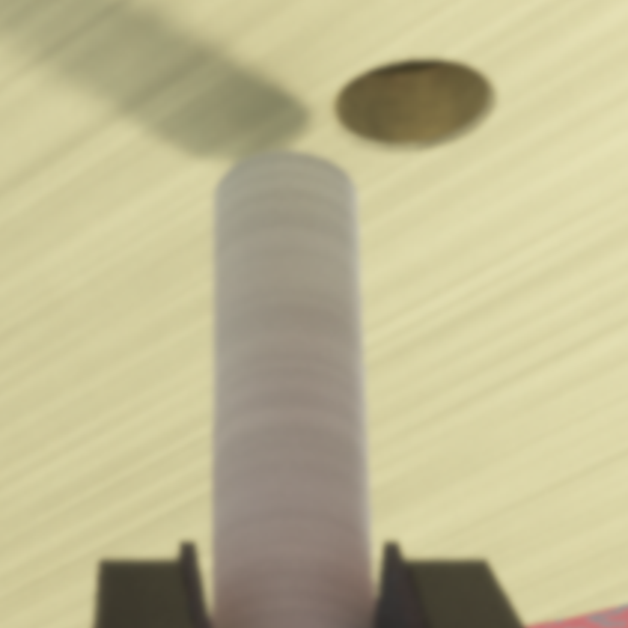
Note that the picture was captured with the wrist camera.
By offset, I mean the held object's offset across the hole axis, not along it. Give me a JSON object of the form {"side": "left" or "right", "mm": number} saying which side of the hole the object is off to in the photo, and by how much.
{"side": "left", "mm": 9}

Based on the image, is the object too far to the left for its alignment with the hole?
Yes

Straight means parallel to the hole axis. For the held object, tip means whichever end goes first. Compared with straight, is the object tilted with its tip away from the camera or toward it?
It's tilted with its tip away from the camera.

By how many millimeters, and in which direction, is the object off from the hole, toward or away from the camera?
3 mm away from the camera

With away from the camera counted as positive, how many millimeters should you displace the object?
-3 mm

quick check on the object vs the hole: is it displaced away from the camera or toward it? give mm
away from the camera, 3 mm

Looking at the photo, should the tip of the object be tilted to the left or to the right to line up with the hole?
To the left.

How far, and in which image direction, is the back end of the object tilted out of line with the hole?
4° to the left
